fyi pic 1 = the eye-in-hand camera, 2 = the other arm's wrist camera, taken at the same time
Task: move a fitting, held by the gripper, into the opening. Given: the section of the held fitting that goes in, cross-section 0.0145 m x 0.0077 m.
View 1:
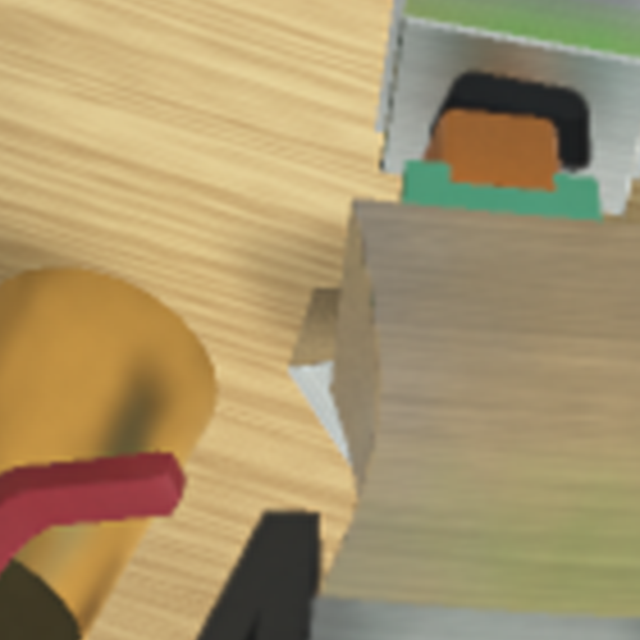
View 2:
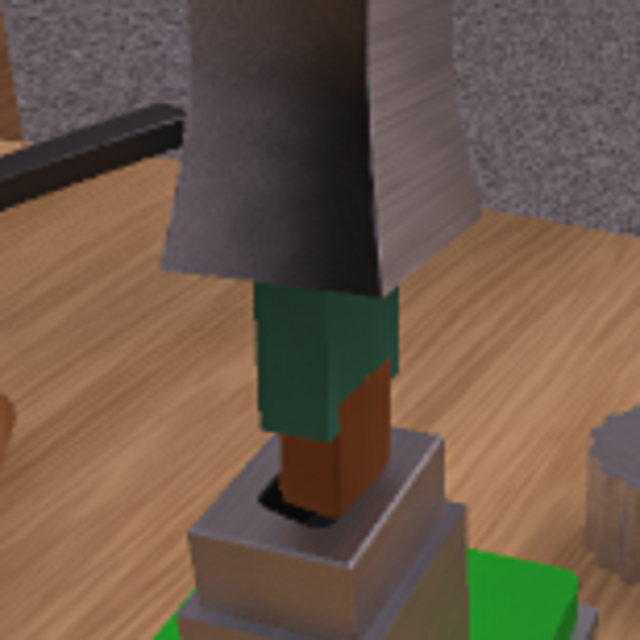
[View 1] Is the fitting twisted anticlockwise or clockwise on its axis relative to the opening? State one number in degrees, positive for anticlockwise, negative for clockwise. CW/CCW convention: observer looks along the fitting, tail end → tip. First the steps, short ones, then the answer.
Across its tip, its midline runs from [427, 137] to [560, 150]
Matched to the opening, that would run from [427, 136] to [560, 151]
So it's rolled about 1° anticlockwise
Answer: +1
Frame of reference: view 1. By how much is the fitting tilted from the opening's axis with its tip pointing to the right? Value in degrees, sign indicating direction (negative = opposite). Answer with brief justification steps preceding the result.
Tip at [494, 144]
50 mm back along its center line: [507, 502]
If it were straight, that would be at [424, 491]
The difference has a component of 84.2 px to the right
At about 13.25 px/mm, that's 84.2 / 13.25 = 6.4 mm
Its tail end leans asin(6.4 / 50) = 7° that way, so its tip points to the left
Answer: -7
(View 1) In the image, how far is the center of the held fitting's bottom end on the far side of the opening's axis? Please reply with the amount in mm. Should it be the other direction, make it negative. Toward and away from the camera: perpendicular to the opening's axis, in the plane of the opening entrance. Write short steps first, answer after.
View 1: tip at [494, 144], opening at [515, 121]
View 2: tip at [333, 484], opening at [319, 479]
Let g be the gap along the axis, d the offset away from view 1's camera, and s the offset to the right in view 1
s ≈ -1.7 mm
In view 1 it looks 2.7 mm out along the axis: 0.53 g + 0.85 d + 0.01 s = 2.7
In view 2 it looks -0.7 mm out along the axis: 0.83 g - 0.27 d + 0.49 s = -0.7
Solving: g = 1.0 mm, d = 2.6 mm
Answer: +2.6
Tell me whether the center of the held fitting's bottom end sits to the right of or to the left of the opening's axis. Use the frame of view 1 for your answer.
left
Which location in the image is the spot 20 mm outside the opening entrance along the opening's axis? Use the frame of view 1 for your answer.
[494, 236]
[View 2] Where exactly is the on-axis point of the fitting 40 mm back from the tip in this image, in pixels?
[327, 113]
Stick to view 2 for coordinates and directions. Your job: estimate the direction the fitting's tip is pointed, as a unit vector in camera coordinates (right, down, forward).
[0.00, 0.84, 0.54]
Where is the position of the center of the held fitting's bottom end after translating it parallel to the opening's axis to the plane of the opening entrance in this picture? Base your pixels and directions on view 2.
[334, 492]
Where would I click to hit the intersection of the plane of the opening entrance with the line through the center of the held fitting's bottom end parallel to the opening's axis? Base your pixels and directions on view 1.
[495, 139]
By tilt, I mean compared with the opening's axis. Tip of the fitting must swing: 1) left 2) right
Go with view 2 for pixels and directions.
2
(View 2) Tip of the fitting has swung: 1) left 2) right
1
